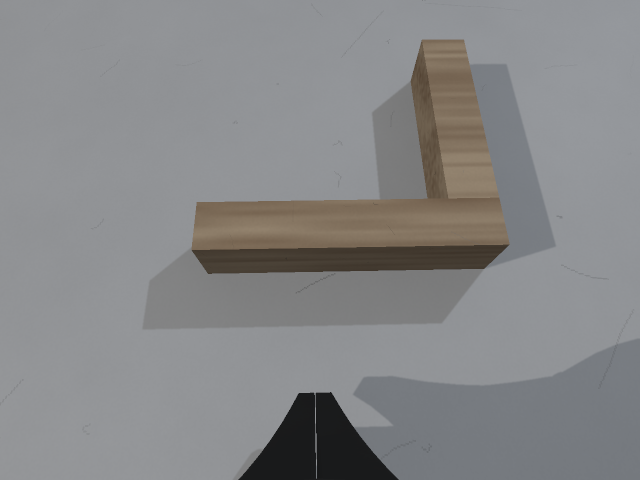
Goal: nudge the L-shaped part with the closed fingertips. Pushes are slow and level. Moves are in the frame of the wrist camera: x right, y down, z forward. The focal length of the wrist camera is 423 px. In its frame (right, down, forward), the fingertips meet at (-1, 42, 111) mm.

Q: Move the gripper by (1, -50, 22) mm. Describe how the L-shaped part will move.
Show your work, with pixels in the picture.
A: The push goes from (315, 399) to (317, 212).
In the picture, it goes mostly up.
The center of mass is at (393, 189). Projected to the push's height, it's at (394, 183).
The push's line passes left of the center of mass.
Pushing up, left of the center of mass, turns it clockwise.
Answer: It slides, and turns clockwise by about 10° (seen from above).

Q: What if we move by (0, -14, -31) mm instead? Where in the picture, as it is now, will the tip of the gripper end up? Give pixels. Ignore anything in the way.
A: (313, 386)

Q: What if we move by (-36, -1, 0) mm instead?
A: (178, 396)
